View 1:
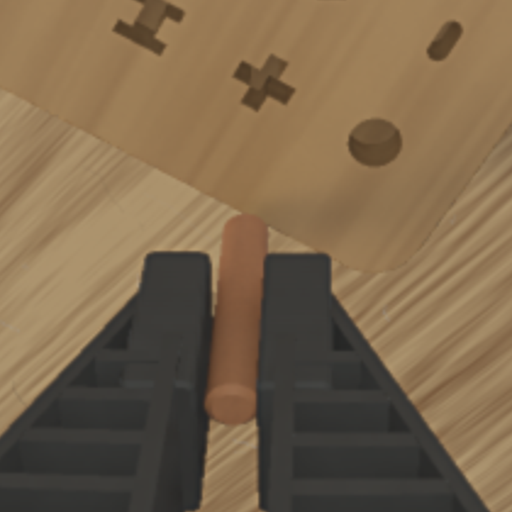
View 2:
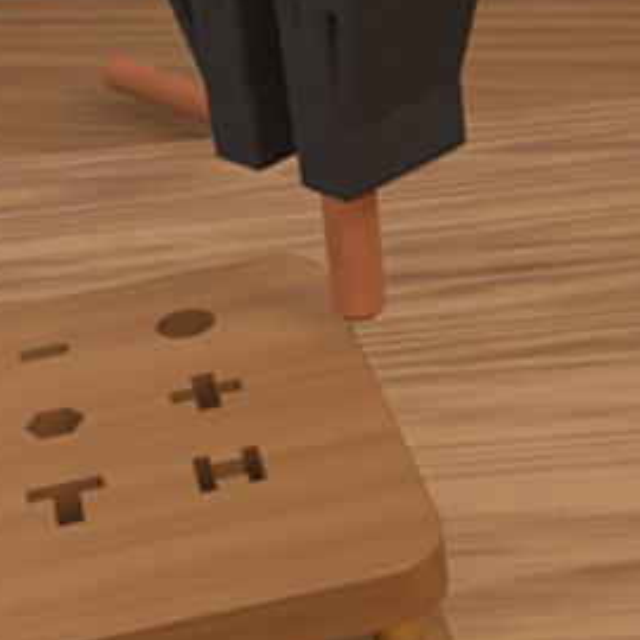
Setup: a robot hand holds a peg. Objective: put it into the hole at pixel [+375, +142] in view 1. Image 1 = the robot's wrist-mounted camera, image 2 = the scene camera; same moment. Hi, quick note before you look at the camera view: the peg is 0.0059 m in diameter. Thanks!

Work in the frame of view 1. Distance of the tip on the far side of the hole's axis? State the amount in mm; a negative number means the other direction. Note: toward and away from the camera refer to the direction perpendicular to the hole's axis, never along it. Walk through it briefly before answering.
View 1: tip at (245, 229), hole at (375, 142)
View 2: tip at (359, 311), hole at (185, 323)
Let g be the gap along the axis, d the offset away from view 1's camera, and s the offset to the right in view 1
s ≈ -16.3 mm
In view 1 it looks 9.5 mm out along the axis: 0.45 g + 0.89 d + 0.1 s = 9.5
In view 2 it looks -2.1 mm out along the axis: 0.89 g + 0.26 d + 0.38 s = -2.1
Solving: g = 1.1 mm, d = 11.9 mm
=> 11.9

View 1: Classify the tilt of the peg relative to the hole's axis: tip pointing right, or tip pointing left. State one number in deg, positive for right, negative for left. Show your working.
Tip at (245, 229)
30 mm back along its center line: (234, 377)
If it were straight, that would be at (234, 369)
The difference has a component of 0.1 px right
At about 9.14 px/mm, that's 0.1 / 9.14 = 0.0 mm
Its back end leans asin(0.0 / 30) = 0° that way
=> 0

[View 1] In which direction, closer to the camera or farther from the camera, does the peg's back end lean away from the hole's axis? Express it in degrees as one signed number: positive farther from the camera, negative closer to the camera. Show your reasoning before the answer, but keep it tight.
Tip at (245, 229)
30 mm back along its center line: (234, 377)
If it were straight, that would be at (234, 369)
The difference has a component of 8.9 px farther from the camera
At about 7.32 px/mm, that's 8.9 / 7.32 = 1.2 mm
Its back end leans asin(1.2 / 30) = 2° that way, so its tip points closer to the camera
=> 2
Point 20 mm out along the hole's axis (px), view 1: (382, 223)
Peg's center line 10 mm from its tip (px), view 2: (351, 227)
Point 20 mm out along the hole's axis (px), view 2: (154, 158)
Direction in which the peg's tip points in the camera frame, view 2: [0.08, 0.85, 0.52]
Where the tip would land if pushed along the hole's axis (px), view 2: (361, 322)
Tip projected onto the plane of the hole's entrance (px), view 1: (246, 224)
